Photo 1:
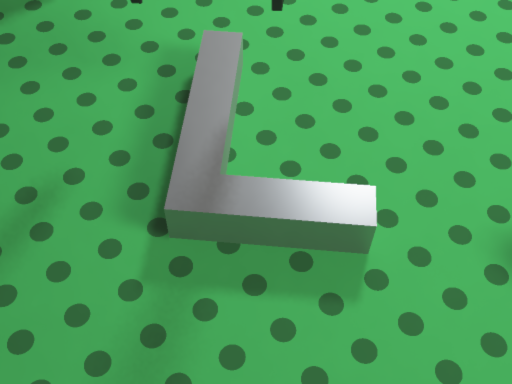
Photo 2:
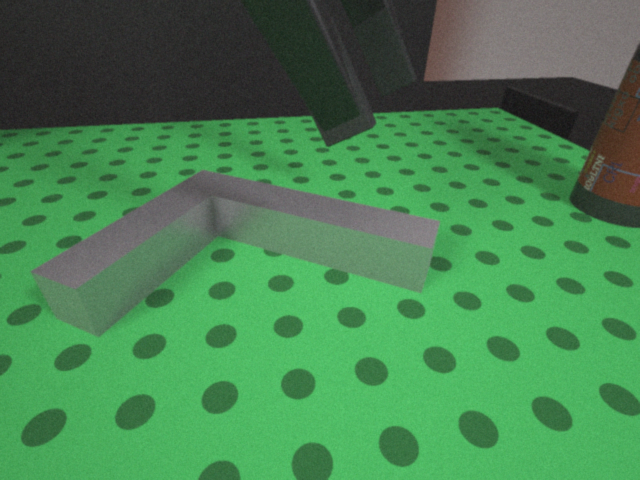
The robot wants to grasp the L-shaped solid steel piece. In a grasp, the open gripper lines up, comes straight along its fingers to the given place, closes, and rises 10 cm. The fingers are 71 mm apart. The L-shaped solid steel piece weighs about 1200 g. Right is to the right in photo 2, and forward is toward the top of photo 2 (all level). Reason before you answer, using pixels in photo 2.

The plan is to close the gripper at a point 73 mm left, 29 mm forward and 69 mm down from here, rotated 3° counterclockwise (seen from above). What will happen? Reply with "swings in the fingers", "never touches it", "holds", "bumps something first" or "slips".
Open fingertips: [202, 243] and [264, 185]
Their height above the table: 12 mm
Way in: a finger hits the L-shaped solid steel piece at [159, 216].
Answer: bumps something first
